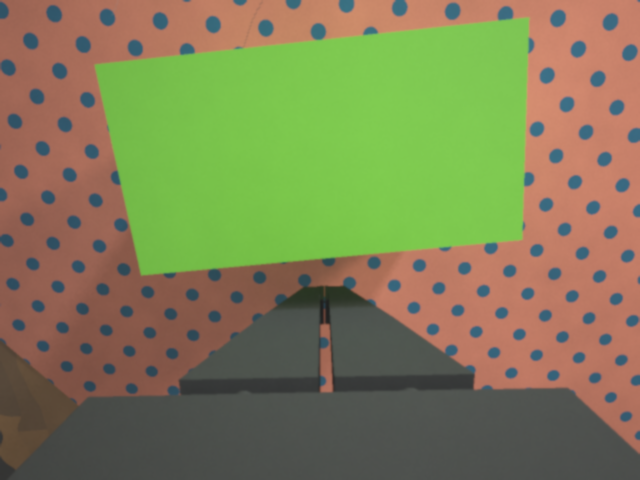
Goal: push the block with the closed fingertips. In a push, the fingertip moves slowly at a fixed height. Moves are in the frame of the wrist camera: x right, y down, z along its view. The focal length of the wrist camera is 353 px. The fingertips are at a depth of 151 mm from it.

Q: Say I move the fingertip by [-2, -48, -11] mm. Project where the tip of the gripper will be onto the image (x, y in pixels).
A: [319, 181]

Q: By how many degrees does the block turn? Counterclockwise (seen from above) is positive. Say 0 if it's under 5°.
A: 0
